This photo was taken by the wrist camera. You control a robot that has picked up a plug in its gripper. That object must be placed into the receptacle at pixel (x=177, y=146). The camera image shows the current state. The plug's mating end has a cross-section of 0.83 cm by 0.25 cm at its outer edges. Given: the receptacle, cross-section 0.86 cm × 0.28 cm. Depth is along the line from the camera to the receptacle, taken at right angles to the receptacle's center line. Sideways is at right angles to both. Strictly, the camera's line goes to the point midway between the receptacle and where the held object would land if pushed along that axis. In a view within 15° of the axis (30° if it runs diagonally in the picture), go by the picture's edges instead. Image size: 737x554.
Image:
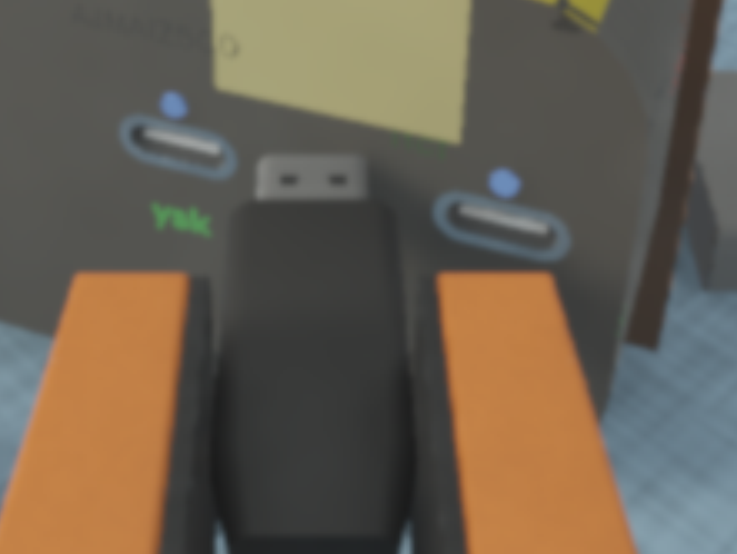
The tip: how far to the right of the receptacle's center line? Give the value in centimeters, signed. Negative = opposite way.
0.96
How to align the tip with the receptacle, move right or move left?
Left
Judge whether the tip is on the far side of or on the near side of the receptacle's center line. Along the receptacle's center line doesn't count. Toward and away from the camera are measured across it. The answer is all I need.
Near side
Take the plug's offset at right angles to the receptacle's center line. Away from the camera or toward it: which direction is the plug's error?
Toward the camera.
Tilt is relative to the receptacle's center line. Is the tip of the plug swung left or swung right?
It's swung left.
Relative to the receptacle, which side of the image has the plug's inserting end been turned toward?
Left
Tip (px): (313, 165)
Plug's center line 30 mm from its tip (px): (313, 498)
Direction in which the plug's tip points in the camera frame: [0.00, -0.52, 0.85]
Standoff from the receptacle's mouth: 0.16 cm
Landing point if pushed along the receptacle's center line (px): (320, 153)
